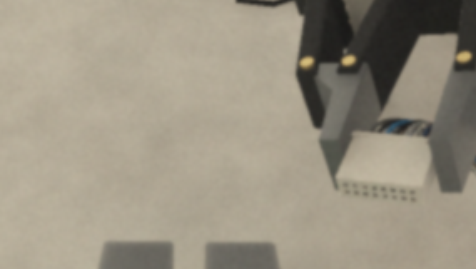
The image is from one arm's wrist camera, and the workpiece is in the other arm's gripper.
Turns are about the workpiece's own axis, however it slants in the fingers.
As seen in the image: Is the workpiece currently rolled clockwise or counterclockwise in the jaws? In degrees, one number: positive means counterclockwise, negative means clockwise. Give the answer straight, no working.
-5.0

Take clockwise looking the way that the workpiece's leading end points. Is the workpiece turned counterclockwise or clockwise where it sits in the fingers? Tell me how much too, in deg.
Counterclockwise, 5.0 degrees

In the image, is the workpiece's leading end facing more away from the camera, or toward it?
Toward
